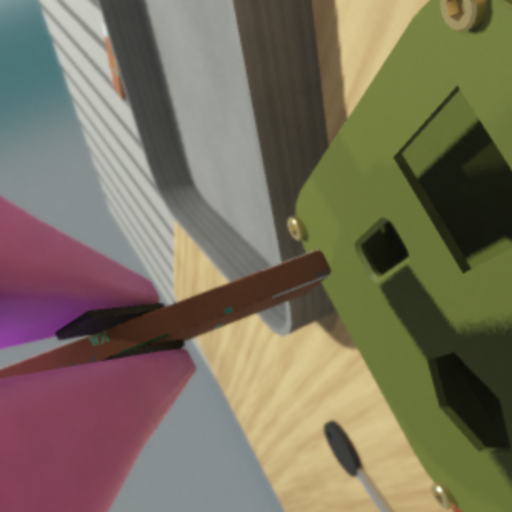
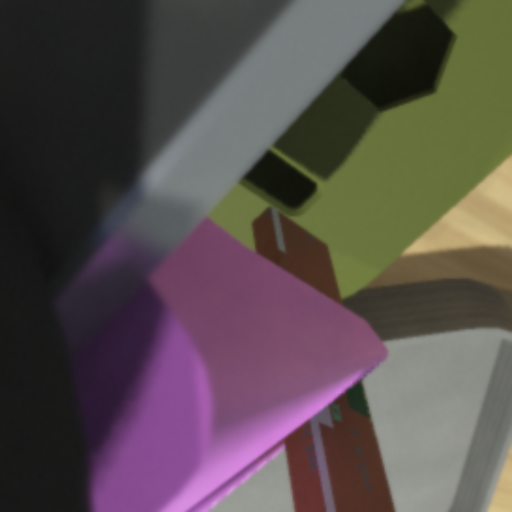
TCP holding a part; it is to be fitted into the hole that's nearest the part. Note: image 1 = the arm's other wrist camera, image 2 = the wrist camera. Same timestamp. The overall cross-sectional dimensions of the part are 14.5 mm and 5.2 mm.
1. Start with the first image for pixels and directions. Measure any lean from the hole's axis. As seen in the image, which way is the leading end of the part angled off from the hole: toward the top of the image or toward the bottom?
bottom
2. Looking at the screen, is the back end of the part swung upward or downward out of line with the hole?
upward
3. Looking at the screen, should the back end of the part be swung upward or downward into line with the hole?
downward
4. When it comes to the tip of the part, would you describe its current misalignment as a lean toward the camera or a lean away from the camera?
Away
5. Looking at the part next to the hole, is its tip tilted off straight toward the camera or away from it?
Its tip is tilted off away from the camera.
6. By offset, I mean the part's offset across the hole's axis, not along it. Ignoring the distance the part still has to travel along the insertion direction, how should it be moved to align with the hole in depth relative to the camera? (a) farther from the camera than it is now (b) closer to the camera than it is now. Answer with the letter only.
b
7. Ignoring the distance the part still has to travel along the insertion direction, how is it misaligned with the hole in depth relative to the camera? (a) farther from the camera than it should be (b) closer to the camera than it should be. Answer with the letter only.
a
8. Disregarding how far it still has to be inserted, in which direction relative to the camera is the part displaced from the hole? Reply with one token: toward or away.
away
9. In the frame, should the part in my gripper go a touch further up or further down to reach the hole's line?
down
